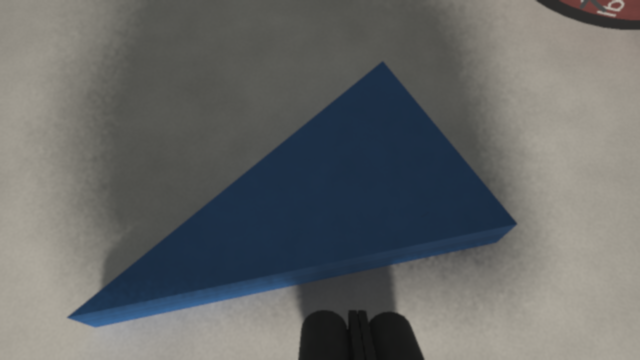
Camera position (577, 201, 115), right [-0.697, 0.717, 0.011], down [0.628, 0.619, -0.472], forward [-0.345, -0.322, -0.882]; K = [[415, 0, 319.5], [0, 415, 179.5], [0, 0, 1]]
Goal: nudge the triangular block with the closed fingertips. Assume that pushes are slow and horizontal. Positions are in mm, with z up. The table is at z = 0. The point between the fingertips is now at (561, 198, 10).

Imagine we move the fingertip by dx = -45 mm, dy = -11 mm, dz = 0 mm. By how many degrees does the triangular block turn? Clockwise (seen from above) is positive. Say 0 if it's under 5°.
-22

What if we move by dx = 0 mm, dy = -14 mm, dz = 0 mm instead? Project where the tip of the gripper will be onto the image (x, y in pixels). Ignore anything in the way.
(314, 297)

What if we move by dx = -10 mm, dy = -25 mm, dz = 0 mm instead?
(309, 241)
